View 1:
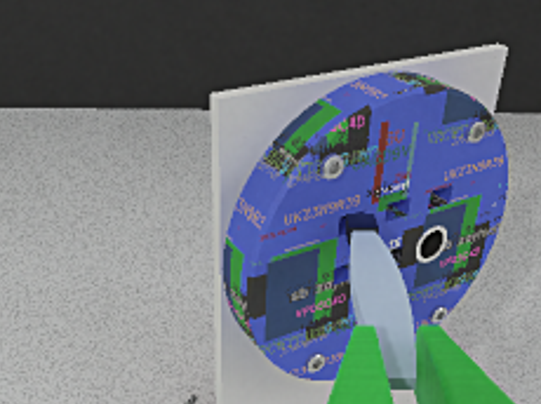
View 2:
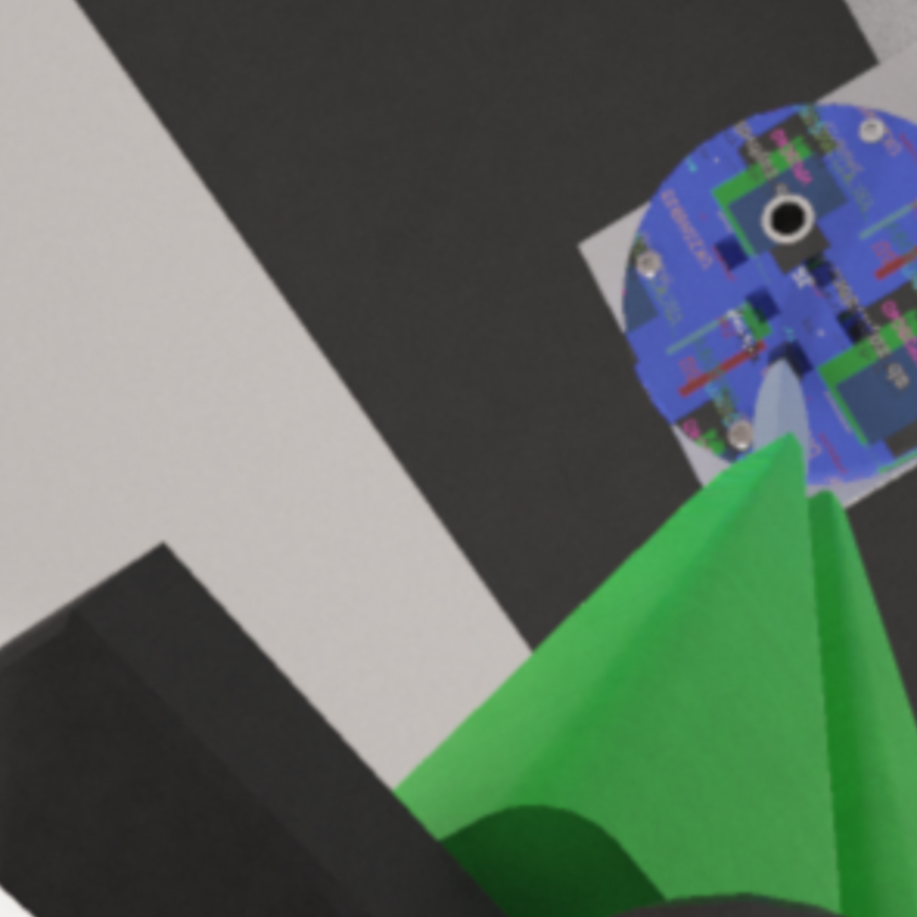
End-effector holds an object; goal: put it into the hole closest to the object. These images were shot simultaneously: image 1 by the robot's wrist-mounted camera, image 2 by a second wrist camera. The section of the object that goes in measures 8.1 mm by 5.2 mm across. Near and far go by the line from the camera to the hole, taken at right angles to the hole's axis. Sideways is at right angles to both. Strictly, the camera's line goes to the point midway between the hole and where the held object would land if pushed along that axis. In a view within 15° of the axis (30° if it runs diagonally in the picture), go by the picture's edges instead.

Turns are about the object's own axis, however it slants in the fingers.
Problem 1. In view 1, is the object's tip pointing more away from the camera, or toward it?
away

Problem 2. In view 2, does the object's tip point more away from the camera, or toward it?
away

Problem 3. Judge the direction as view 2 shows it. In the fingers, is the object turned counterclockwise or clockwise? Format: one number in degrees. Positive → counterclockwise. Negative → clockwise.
0
